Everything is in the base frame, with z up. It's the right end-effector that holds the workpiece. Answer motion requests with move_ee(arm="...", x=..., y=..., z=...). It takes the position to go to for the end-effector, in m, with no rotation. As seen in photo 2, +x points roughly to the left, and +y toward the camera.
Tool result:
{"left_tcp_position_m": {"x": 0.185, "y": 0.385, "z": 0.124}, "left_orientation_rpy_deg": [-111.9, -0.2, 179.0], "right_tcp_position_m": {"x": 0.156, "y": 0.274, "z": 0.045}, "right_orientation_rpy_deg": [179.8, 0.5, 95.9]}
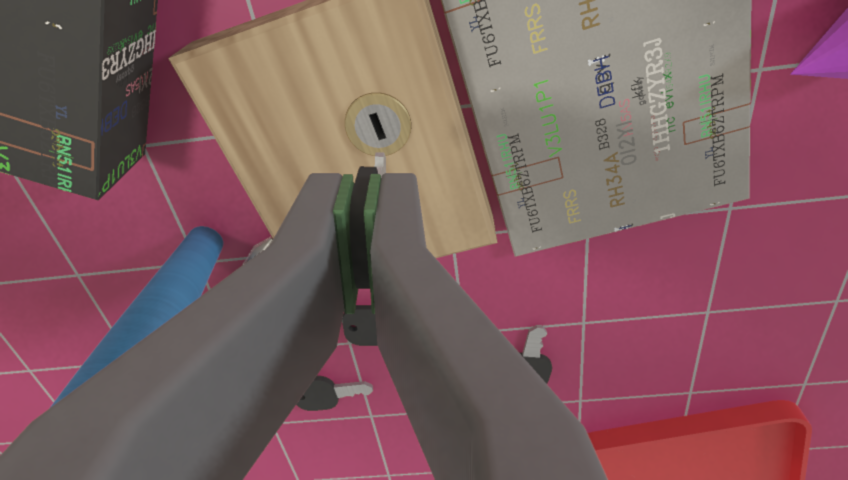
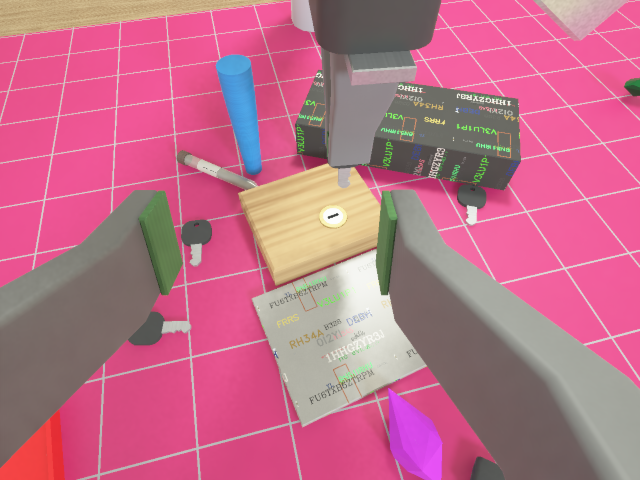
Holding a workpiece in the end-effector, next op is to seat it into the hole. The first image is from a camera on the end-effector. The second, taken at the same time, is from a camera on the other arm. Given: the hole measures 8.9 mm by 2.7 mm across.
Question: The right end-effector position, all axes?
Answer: {"x": 0.156, "y": 0.274, "z": 0.045}
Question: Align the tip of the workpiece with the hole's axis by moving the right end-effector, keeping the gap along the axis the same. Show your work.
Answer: Now at {"x": 0.156, "y": 0.274, "z": 0.045}
Move by {"x": 0.006, "y": -0.004, "z": 0.000}
x: 0.156 + 0.006 = 0.162
y: 0.274 - 0.004 = 0.270
z: 0.045 + 0.000 = 0.045
Answer: move_ee(arm="right", x=0.162, y=0.270, z=0.045)
